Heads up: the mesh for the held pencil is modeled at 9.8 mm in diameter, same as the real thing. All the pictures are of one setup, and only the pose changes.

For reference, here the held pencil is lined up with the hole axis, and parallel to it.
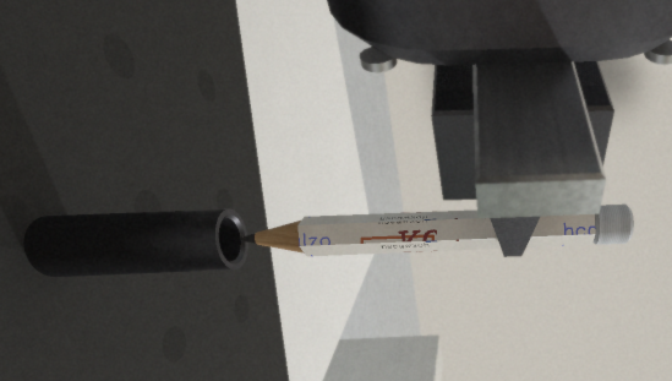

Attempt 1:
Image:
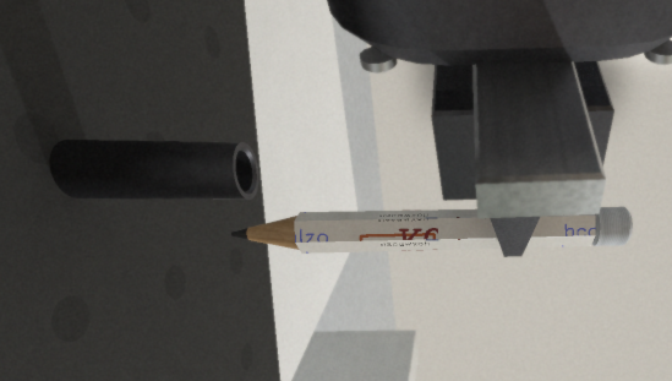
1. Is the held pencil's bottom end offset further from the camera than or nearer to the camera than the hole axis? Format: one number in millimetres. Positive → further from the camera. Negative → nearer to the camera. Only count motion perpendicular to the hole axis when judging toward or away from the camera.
-17.0

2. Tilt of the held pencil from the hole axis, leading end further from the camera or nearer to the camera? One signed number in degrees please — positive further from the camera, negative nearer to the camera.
-1.6

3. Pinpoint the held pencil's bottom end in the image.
(232, 234)

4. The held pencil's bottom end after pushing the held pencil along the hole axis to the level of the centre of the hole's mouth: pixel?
(218, 234)

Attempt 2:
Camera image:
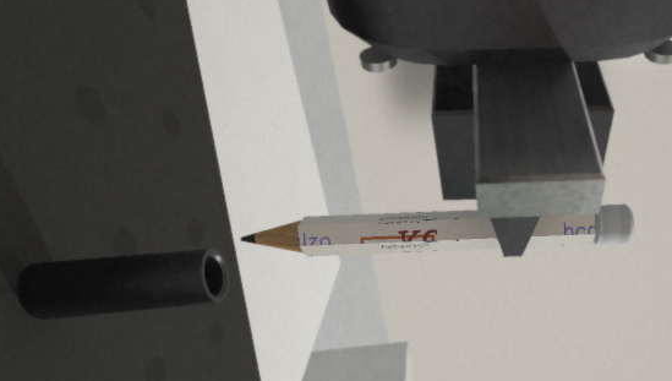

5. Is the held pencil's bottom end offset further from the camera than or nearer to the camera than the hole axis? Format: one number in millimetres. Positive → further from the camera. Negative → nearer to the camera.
-11.7

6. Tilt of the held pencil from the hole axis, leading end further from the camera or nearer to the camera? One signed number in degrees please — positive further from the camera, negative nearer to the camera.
4.4

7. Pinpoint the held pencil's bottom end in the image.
(241, 239)

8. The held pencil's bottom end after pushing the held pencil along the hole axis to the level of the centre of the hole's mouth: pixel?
(187, 243)

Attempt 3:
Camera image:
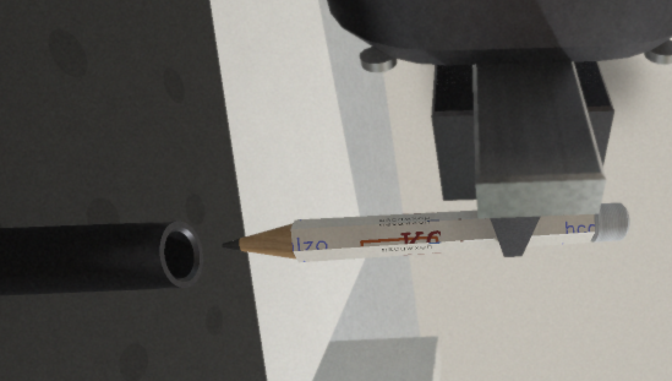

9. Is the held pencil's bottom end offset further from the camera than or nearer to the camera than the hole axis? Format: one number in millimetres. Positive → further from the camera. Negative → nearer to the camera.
0.6

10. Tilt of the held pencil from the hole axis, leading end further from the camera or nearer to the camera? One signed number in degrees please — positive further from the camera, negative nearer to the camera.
-9.1

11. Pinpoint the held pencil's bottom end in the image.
(222, 245)

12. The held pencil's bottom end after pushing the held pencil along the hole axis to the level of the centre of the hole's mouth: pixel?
(184, 247)

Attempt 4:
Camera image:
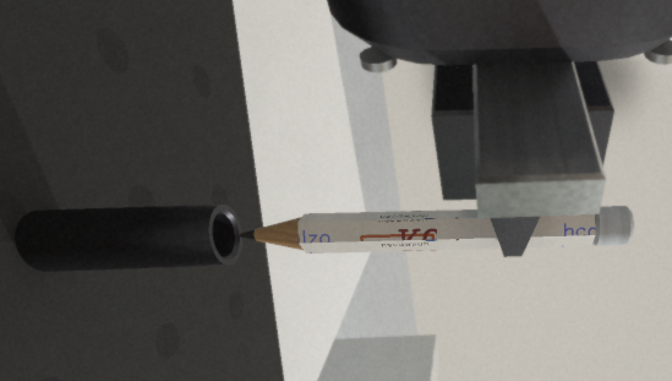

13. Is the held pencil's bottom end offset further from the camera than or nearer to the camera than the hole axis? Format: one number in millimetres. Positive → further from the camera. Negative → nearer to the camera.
0.3

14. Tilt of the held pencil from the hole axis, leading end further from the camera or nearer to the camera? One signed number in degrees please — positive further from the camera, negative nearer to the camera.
0.2

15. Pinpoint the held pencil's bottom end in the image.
(240, 235)

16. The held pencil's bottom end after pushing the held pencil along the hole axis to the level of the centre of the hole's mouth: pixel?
(227, 235)

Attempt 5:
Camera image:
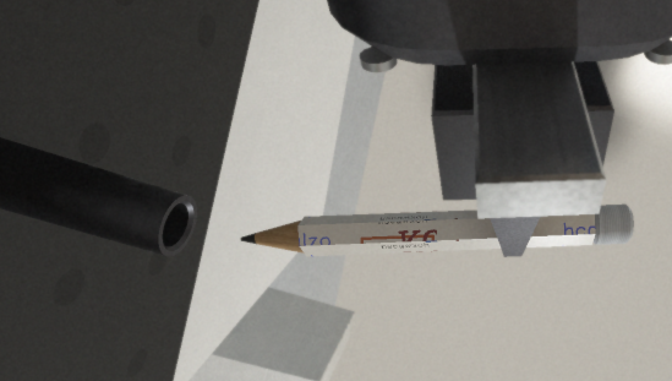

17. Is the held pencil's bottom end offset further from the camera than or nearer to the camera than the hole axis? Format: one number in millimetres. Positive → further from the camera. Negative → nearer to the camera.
4.8

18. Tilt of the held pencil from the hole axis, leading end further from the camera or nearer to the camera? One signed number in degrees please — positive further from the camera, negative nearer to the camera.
9.3

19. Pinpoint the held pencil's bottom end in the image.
(241, 239)

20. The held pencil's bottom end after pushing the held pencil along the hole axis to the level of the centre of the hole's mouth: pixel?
(190, 223)

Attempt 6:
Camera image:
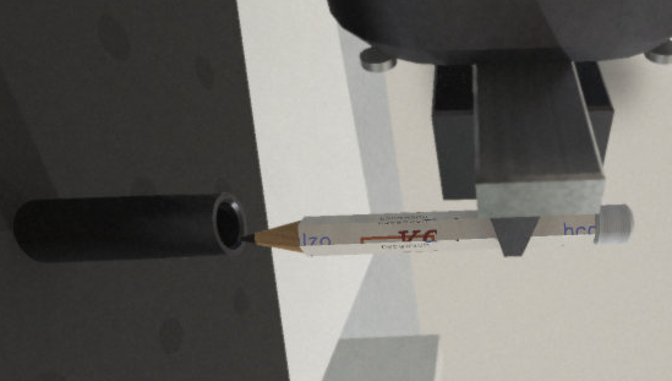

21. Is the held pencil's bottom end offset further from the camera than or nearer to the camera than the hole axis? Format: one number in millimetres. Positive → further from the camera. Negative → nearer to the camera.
3.7

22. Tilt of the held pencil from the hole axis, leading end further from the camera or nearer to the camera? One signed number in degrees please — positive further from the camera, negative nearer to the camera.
0.0

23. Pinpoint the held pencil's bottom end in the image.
(241, 239)

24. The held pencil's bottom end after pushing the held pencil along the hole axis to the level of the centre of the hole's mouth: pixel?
(240, 239)

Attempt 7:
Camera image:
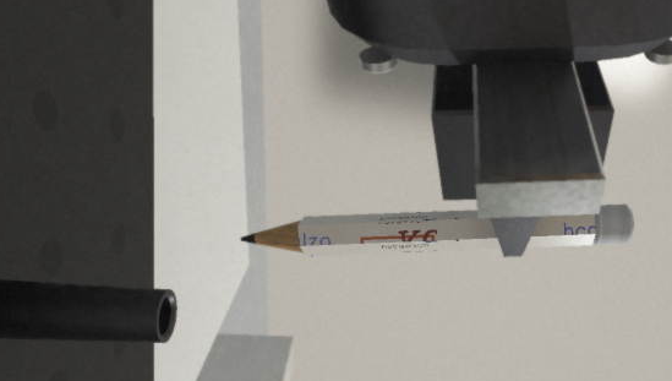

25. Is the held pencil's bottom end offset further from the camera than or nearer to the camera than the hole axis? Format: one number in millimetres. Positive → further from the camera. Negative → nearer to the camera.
-22.4

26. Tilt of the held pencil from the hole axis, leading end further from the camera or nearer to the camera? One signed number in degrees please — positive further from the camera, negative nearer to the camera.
16.2

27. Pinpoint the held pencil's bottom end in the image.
(241, 239)

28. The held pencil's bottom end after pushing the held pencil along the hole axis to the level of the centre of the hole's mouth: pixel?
(139, 230)
